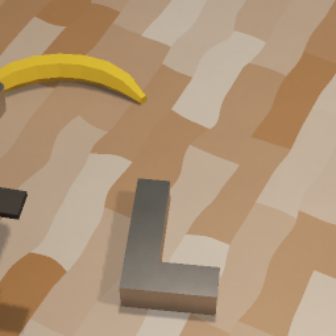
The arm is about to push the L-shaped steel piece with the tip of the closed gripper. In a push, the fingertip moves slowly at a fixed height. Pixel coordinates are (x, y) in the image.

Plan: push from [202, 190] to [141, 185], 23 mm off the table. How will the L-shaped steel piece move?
It slides, and turns counterclockwise by about 20° (seen from above).
